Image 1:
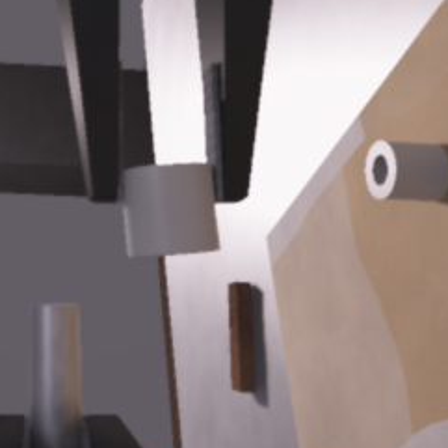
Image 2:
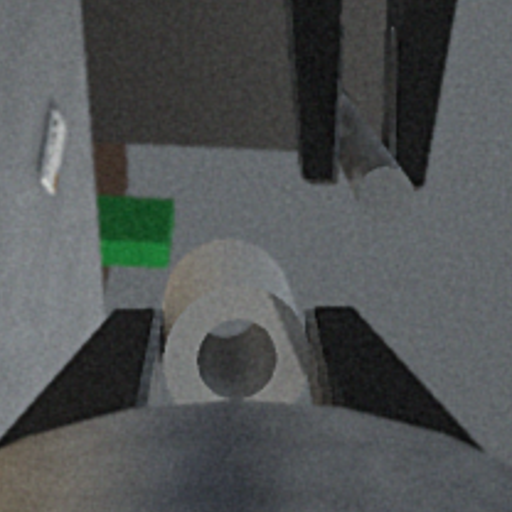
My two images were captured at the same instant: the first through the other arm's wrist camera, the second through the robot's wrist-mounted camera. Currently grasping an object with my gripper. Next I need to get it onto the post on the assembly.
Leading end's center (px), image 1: (174, 254)
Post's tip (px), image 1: (54, 304)
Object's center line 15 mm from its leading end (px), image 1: (165, 176)
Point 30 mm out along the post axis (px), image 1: (53, 130)
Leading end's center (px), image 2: (226, 301)
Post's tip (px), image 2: (385, 195)
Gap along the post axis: 8.2 mm
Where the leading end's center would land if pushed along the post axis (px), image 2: (226, 278)
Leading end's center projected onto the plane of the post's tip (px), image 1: (176, 298)
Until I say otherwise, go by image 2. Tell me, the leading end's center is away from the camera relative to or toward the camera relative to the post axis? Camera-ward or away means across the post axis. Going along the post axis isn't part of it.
Away
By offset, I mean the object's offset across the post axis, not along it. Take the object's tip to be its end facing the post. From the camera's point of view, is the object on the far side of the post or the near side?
The far side
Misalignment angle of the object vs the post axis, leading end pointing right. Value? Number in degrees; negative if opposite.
-4
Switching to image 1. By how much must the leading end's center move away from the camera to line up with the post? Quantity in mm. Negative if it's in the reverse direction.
-15.9
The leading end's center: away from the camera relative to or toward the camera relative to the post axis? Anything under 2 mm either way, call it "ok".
Away
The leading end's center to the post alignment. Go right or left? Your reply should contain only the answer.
Left
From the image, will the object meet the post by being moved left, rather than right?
Yes
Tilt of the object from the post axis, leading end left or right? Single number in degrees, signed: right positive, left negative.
4
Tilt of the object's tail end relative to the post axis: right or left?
Left
